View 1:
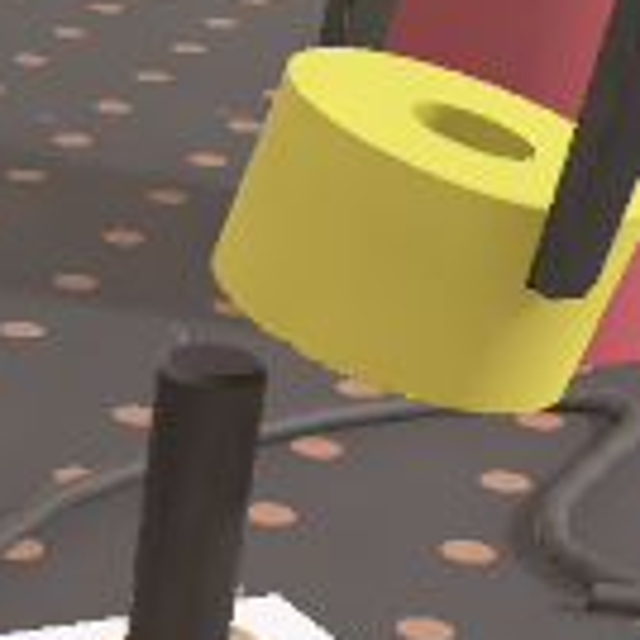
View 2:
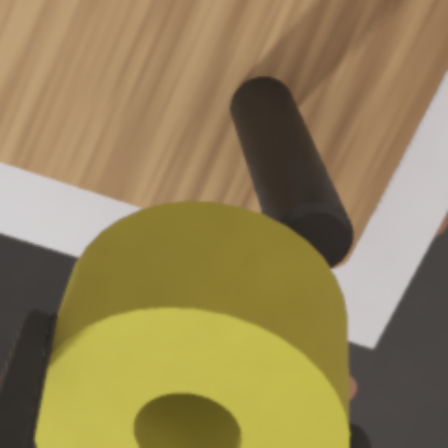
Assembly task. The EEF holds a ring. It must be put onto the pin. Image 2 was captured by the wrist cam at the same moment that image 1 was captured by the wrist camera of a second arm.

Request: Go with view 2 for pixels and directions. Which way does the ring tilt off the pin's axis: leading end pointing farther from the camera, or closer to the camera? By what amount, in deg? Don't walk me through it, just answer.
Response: 3.4° closer
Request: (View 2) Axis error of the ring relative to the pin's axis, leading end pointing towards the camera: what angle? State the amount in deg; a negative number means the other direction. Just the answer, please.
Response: 3.4
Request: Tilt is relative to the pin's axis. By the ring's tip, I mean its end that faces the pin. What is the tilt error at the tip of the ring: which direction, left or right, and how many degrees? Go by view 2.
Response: Right, 13.8°
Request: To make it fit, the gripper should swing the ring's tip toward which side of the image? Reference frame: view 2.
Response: Left
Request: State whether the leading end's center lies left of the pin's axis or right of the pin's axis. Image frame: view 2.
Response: left
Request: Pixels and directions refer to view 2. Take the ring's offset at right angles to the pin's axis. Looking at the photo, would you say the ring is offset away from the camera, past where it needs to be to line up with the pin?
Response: Yes
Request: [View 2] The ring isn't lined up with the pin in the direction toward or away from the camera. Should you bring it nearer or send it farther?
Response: Nearer
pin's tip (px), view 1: (214, 359)
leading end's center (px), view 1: (386, 323)
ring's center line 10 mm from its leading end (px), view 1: (432, 221)
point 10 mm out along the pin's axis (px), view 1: (228, 255)
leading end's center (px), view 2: (205, 315)
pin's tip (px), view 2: (314, 242)
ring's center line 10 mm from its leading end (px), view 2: (196, 375)
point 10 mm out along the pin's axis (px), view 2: (332, 286)
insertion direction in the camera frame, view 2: [-0.10, -0.32, 0.94]
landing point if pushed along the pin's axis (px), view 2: (200, 286)
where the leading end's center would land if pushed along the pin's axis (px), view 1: (375, 388)
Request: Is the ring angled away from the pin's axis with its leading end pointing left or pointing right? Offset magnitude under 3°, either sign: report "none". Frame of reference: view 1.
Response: left
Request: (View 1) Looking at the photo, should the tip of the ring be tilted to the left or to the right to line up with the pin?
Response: To the right.
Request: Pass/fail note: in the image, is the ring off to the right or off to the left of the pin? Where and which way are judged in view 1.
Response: Off to the right
